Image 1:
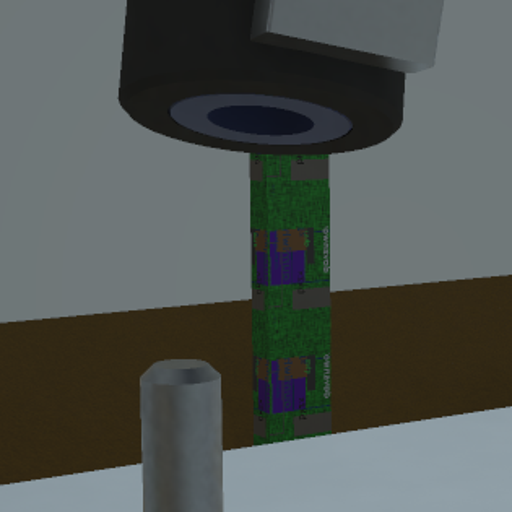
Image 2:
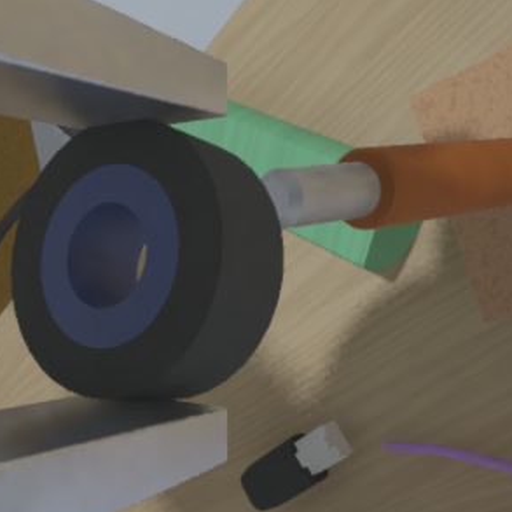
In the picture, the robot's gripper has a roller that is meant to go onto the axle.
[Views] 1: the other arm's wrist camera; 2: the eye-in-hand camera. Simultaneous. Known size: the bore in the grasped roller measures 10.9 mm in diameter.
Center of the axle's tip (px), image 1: [180, 364]
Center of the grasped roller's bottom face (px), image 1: [260, 120]
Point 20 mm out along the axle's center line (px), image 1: [176, 174]
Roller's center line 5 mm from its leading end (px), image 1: [264, 73]
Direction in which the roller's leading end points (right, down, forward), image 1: [-0.06, 0.98, -0.17]
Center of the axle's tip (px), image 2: [272, 199]
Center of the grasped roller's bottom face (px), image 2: [174, 269]
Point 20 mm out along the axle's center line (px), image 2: [163, 212]
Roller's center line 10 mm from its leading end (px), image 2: [114, 257]
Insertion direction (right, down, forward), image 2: [0.78, -0.13, 0.61]
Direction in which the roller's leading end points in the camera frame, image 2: [0.67, 0.13, 0.73]
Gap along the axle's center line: 25.6 mm
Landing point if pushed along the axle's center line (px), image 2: [318, 243]
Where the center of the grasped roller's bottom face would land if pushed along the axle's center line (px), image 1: [264, 369]

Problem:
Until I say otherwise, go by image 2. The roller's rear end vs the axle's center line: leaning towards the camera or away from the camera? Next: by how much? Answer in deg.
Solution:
Towards, 11°

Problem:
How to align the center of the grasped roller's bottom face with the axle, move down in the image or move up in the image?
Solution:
Up

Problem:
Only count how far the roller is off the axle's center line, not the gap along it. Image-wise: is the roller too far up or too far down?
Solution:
Too far down

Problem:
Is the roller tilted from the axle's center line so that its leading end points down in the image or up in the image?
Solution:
Down

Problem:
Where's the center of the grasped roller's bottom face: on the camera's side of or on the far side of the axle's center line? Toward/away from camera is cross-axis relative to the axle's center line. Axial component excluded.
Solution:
Camera's side

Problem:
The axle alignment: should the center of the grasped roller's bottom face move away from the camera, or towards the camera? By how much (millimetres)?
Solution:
Away, 6.8 mm
